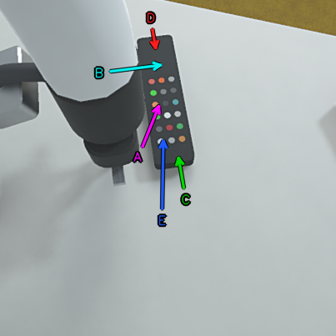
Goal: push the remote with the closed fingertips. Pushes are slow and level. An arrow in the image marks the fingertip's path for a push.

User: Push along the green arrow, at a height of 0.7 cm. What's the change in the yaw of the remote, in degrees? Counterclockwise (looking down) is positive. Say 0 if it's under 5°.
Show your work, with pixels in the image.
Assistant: The push goes from [183, 187] to [178, 157].
In the image, it goes mostly up.
The center of mass is at [164, 98].
The push's line passes through the center of mass.
Pushing up, through the center of mass, slides it with almost no turn.
Answer: 0
